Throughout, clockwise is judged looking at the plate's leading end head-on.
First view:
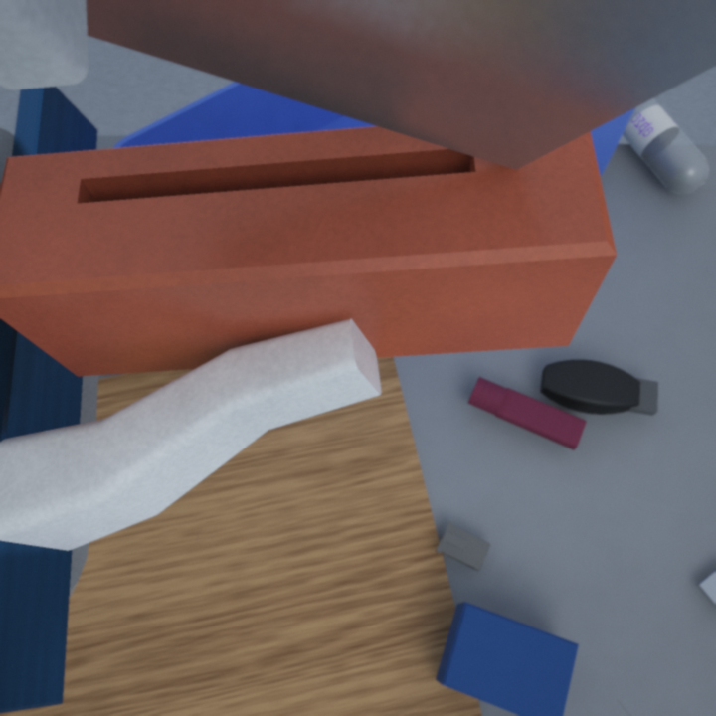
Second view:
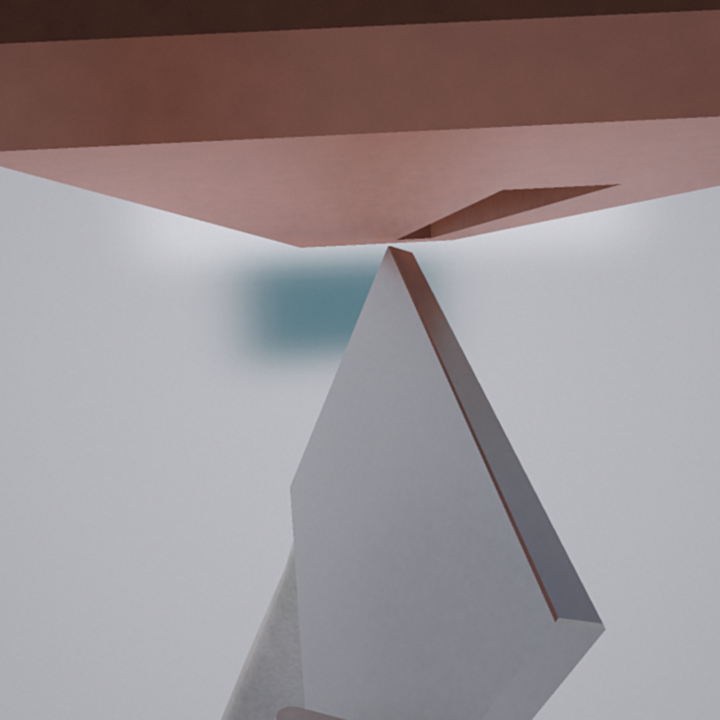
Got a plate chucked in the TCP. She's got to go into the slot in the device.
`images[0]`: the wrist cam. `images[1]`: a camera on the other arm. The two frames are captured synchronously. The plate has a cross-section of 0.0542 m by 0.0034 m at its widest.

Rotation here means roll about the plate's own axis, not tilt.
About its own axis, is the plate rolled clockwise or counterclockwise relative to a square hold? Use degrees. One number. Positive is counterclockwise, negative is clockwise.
15
